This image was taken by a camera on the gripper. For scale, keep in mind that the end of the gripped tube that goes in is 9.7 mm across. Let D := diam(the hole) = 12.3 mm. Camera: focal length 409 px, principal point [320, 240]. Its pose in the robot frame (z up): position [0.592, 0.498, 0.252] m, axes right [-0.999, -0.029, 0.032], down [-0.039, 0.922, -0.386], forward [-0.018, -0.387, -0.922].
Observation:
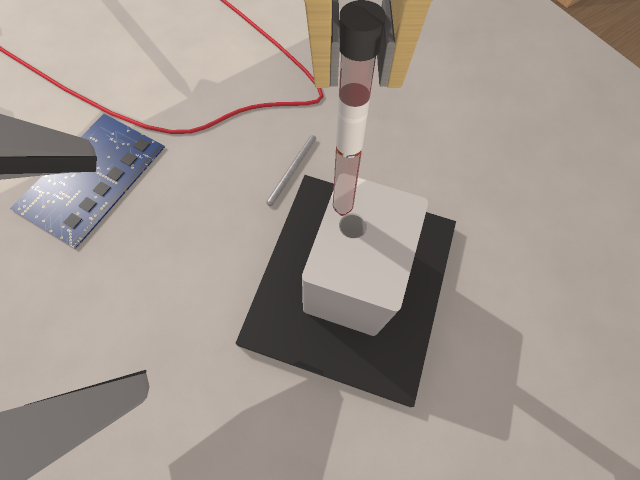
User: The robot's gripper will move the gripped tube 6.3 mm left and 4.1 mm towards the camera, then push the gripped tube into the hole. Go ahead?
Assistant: Not yet. That move goes the wrong way. Tilt the gripped tube's tail end 2.2° right, pivoting on its lower end. Shift the gripped tube 6.3 mm right and 4.1 mm towards the camera. Then push it straight in.
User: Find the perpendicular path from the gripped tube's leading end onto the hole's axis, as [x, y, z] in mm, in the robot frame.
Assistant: [-5.4, 5.2, 0.0]
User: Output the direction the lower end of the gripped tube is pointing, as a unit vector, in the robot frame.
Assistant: [-0.03, 0.04, -1.00]
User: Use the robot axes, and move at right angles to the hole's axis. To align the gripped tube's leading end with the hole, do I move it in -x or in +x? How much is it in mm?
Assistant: -x, 5.4 mm
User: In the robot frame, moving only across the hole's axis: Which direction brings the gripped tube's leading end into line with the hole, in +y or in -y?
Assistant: +y
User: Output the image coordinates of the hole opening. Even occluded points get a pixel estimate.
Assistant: [353, 225]
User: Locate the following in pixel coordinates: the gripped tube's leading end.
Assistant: [342, 213]
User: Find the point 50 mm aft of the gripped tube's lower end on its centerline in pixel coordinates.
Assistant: [348, 149]
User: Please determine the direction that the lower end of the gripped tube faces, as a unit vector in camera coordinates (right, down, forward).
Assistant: [0.00, 0.42, 0.91]
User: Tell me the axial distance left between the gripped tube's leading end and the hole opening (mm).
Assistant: 1.8 mm
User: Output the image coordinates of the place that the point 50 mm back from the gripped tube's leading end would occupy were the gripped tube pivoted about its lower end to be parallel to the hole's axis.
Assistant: [353, 153]
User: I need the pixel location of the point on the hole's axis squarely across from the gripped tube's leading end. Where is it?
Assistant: [353, 224]
